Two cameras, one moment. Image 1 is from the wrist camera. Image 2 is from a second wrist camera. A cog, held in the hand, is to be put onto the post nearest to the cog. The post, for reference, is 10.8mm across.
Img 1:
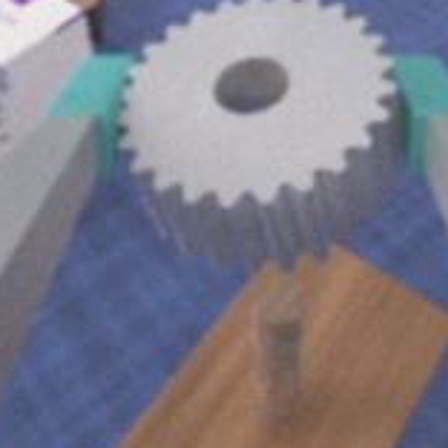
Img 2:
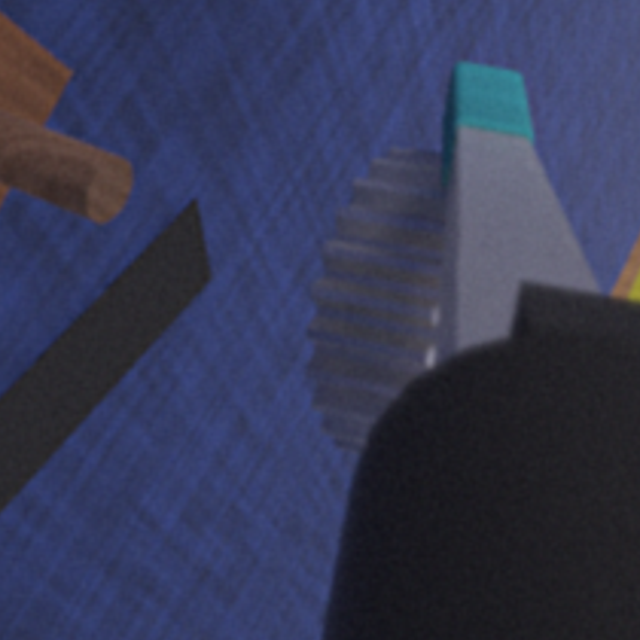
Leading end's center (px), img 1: (271, 155)
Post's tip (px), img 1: (278, 298)
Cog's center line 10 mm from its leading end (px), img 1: (259, 114)
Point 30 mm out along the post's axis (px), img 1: (280, 212)
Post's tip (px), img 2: (110, 190)
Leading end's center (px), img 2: (384, 298)
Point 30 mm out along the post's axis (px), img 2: (272, 255)
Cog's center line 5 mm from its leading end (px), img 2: (417, 305)
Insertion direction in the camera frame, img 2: [-0.88, -0.31, 0.35]
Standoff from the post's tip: 5.03 cm
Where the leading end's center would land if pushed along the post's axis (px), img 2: (98, 184)
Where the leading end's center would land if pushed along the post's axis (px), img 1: (269, 312)
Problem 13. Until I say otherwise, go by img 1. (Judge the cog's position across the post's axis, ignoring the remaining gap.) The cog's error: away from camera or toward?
Toward the camera.
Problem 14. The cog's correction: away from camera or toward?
Away from the camera.
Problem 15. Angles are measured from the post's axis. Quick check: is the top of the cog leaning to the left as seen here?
Yes.
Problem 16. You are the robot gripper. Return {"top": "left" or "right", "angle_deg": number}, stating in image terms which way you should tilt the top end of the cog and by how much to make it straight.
{"top": "right", "angle_deg": 11}
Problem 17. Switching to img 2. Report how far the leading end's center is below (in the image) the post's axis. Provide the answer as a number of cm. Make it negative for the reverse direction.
-0.02
